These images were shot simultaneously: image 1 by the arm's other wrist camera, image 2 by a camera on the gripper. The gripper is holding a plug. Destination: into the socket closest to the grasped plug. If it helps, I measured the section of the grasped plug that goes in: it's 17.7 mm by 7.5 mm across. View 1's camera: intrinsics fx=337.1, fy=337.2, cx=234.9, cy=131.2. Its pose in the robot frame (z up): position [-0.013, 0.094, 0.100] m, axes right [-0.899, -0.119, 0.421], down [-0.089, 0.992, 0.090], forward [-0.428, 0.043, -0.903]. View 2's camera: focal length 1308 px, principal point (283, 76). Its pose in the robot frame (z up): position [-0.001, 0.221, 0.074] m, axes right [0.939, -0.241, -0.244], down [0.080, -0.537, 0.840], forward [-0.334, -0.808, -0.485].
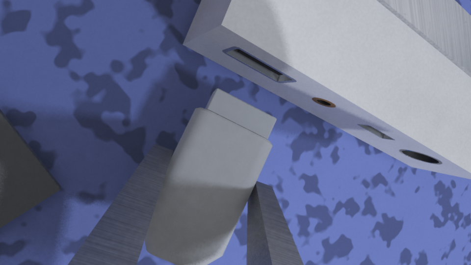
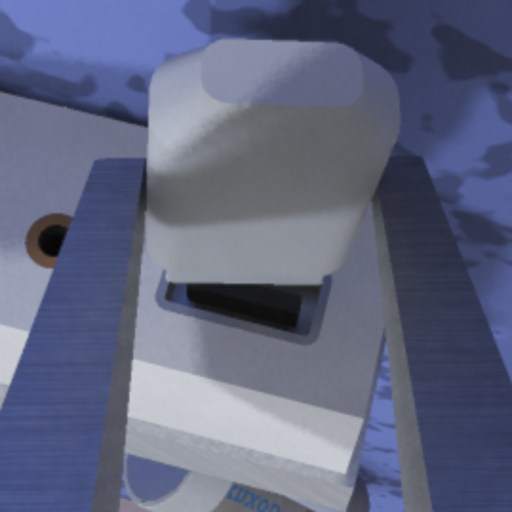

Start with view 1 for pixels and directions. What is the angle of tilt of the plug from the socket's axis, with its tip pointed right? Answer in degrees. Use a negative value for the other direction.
3
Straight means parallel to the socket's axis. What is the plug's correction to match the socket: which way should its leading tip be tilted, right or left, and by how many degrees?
Left, 3 degrees
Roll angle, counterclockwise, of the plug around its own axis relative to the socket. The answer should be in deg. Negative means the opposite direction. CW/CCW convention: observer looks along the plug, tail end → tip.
15
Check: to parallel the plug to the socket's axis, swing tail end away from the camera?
Yes
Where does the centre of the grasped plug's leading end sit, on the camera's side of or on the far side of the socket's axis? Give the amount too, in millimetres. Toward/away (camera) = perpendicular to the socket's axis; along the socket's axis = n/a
0.1 mm to the far side
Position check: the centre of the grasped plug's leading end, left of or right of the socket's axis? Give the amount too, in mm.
0.1 mm right
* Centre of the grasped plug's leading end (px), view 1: (244, 104)
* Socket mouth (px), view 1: (259, 66)
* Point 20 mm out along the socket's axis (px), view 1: (232, 134)
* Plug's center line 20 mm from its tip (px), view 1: (212, 173)
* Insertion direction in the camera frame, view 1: [0.37, -0.93, 0.08]
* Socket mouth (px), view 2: (244, 288)
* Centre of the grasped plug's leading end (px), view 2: (244, 252)
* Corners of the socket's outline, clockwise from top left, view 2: (181, 241), (323, 276), (308, 337), (163, 300)
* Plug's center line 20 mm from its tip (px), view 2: (258, 183)
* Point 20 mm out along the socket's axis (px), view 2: (246, 223)
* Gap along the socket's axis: 11.3 mm
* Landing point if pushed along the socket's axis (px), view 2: (243, 287)
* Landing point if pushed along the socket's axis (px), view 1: (259, 66)
